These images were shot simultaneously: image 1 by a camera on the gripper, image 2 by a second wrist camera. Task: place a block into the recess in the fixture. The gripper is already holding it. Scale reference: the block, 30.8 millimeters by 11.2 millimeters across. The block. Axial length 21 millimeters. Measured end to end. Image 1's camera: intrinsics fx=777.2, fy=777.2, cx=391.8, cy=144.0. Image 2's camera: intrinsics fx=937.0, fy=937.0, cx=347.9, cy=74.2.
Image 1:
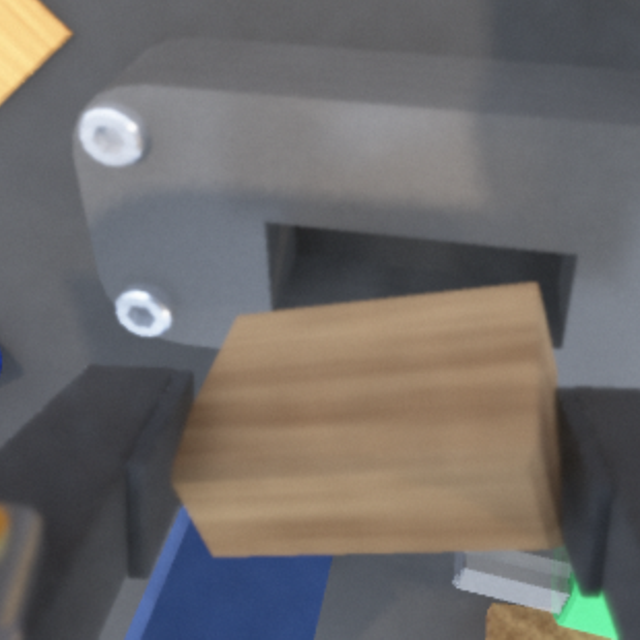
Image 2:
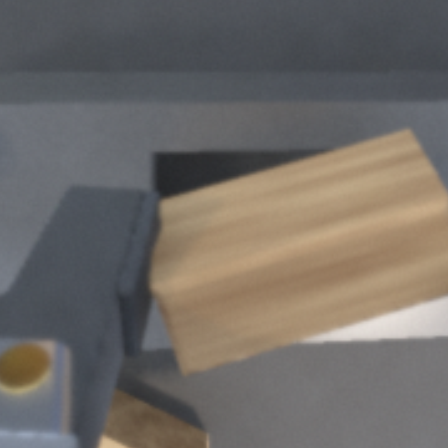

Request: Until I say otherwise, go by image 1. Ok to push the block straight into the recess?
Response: No. Twist the block 16° clockwise, as seen from its back end. Shift the block 1.0 mm right and 2.0 mm closer to the camera. Then guide it straight in.
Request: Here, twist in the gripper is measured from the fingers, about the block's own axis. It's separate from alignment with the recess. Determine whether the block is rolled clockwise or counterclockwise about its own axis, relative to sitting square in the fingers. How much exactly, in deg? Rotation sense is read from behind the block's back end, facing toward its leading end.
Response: 18° counterclockwise
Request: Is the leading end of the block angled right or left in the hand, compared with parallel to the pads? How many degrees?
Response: 8° right
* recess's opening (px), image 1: (415, 286)
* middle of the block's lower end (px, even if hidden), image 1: (395, 336)
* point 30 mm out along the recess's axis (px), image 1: (365, 548)
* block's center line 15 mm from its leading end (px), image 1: (368, 457)
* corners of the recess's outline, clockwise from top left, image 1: (264, 221), (578, 254), (562, 349), (271, 314)
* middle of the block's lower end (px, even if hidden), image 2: (295, 202)
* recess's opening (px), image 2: (281, 197)
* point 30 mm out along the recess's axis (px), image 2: (305, 327)
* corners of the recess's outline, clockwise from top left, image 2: (150, 151), (410, 148), (403, 239), (152, 246)
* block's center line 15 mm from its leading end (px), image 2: (310, 264)
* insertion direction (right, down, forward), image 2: [-0.14, -0.30, 0.94]
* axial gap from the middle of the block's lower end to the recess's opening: 5.8 mm
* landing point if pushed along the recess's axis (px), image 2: (291, 183)
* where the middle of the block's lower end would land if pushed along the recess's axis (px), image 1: (403, 298)
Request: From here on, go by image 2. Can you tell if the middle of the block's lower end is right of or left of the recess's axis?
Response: right
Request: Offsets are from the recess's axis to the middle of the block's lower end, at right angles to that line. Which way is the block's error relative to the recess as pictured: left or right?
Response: Right
